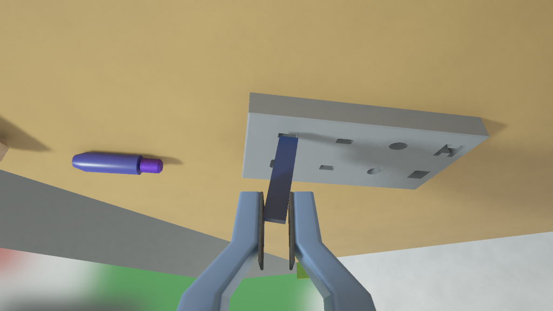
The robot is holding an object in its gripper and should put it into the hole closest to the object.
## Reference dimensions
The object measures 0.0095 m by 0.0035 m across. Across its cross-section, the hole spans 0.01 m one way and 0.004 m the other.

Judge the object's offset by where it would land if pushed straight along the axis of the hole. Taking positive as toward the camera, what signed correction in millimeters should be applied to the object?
-4 mm
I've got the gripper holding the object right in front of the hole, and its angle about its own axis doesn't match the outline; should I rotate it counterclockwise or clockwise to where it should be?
Rotate it 8.8° clockwise.
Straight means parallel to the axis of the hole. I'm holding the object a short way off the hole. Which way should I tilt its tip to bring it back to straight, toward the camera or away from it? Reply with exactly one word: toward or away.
toward
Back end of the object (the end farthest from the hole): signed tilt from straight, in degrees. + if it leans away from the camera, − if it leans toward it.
-7.1°
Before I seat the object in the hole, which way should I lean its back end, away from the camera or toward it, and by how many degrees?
Away from the camera, by 7.1 degrees.
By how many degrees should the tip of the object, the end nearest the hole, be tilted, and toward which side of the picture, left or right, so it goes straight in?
9.0° to the left
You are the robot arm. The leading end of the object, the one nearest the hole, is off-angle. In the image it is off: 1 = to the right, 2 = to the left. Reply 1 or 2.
1
